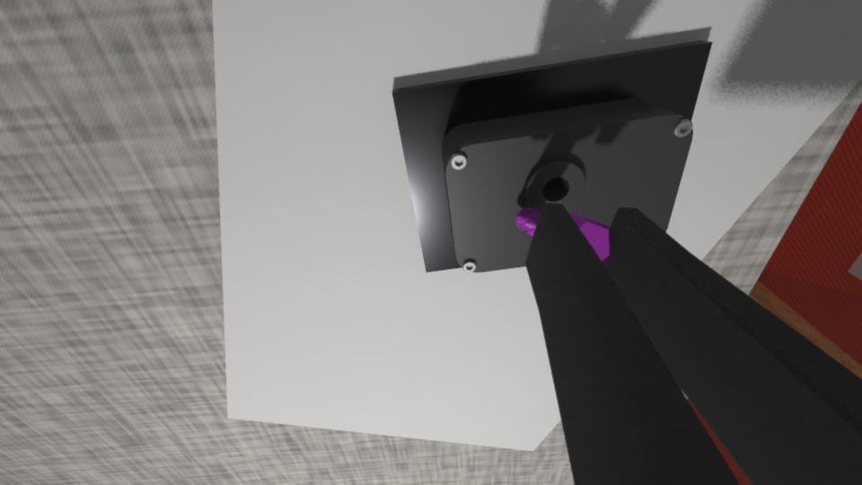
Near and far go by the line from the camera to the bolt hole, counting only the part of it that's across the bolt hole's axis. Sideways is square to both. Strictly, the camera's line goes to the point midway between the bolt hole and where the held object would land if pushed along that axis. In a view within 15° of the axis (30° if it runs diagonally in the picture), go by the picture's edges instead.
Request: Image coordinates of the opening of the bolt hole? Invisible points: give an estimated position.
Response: (556, 189)
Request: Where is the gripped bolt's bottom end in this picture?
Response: (526, 218)
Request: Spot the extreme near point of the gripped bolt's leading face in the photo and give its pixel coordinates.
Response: (520, 210)
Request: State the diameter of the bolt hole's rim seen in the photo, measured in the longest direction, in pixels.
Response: 28 px
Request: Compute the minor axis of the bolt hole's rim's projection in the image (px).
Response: 22 px
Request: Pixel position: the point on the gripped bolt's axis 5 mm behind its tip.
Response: (532, 221)
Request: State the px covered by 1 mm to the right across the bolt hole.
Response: 2.7
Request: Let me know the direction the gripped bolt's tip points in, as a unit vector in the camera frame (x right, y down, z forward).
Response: [-0.18, -0.26, 0.95]
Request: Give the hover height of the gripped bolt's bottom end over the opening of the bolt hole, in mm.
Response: 2.6 mm
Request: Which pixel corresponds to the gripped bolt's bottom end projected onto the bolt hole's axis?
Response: (558, 192)
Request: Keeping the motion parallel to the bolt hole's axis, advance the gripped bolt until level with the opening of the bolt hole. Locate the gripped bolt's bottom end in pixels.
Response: (524, 215)
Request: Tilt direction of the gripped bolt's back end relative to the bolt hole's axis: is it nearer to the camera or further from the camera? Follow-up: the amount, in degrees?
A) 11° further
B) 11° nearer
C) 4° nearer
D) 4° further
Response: B
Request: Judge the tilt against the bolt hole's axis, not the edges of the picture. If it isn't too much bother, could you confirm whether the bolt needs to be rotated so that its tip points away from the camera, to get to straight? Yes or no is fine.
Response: No
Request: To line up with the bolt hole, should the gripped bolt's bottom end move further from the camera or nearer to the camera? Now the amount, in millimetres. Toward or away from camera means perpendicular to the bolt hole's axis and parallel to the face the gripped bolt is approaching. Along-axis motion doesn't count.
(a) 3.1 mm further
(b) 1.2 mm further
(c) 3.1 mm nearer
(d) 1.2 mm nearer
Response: c
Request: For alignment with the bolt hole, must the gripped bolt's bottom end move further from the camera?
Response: No
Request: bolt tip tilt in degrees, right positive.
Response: -18
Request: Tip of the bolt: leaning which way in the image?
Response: Left
